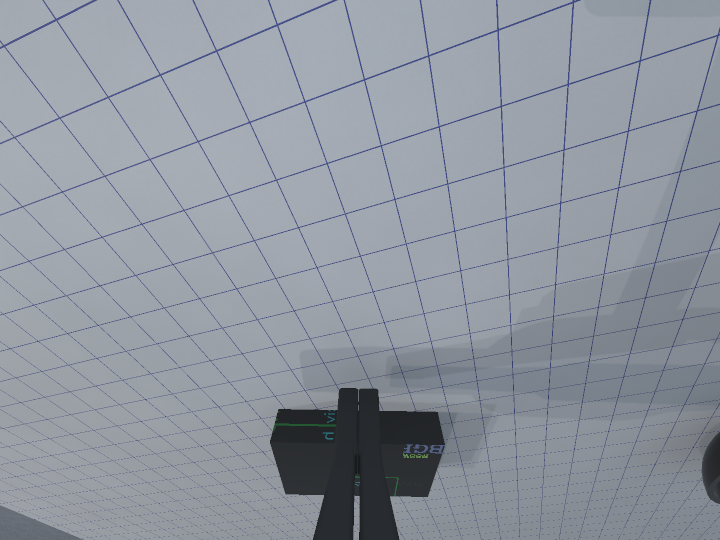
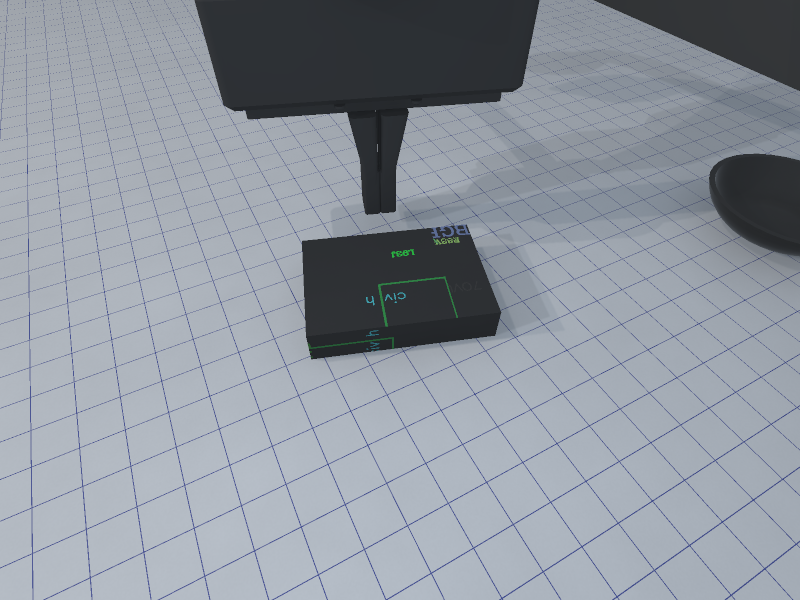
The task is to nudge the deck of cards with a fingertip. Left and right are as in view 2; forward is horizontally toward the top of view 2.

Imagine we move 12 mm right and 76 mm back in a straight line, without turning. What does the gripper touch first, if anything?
The deck of cards
